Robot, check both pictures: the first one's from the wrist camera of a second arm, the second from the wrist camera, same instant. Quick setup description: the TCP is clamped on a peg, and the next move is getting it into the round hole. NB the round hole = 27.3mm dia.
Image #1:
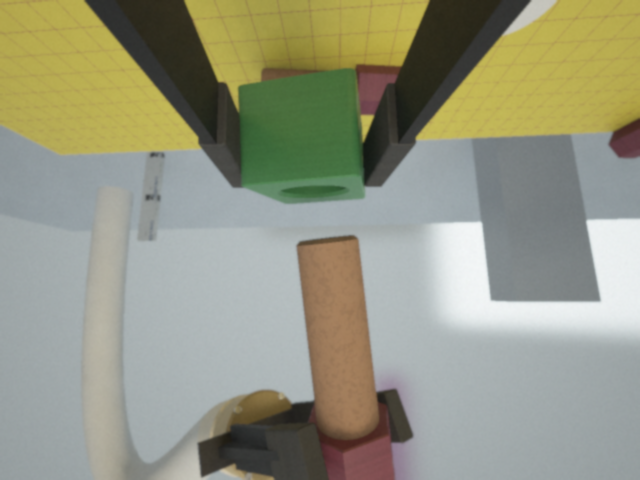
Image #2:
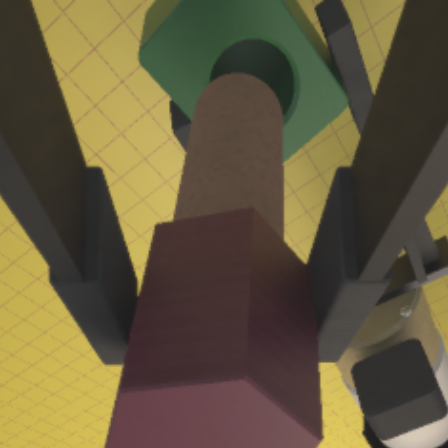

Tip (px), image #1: [326, 238]
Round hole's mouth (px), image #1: [313, 192]
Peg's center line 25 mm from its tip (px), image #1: [333, 296]
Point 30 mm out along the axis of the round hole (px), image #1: [316, 264]
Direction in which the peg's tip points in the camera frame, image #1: [-0.12, -0.99, -0.02]
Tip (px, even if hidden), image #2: [238, 120]
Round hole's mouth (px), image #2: [252, 91]
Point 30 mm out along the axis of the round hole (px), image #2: [257, 135]
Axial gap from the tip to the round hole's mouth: 19.2 mm
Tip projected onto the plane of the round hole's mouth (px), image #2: [236, 93]
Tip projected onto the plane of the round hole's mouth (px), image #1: [324, 192]

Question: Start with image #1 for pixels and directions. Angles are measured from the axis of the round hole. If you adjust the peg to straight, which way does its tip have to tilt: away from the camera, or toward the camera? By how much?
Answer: Away from the camera, 2 degrees

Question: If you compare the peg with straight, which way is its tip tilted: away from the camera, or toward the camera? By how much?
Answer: Toward the camera, 2 degrees

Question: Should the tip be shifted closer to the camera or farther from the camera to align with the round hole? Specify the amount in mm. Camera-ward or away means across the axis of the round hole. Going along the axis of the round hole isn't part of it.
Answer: 2.1 mm closer

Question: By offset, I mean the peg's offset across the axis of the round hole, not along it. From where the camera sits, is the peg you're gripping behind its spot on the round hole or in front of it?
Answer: Behind

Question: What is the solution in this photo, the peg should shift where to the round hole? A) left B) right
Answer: A

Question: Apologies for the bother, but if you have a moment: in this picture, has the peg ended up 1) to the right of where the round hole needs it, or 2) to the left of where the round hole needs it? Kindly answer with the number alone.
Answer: 1
